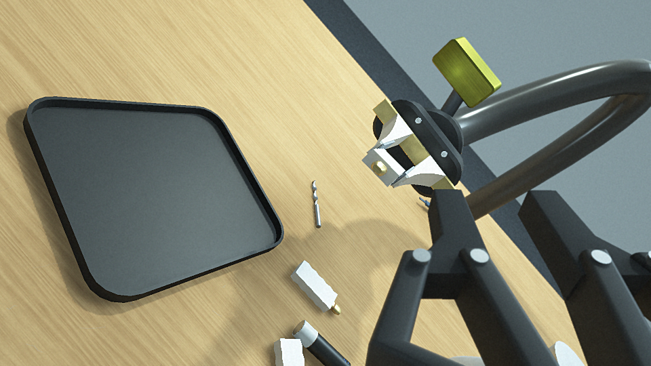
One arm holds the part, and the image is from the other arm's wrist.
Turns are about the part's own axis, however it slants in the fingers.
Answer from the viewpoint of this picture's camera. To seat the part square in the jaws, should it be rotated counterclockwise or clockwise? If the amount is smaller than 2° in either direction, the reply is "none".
clockwise
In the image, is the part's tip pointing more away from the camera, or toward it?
toward
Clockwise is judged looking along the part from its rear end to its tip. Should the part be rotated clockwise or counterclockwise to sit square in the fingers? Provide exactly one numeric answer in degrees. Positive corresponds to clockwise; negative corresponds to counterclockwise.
-7
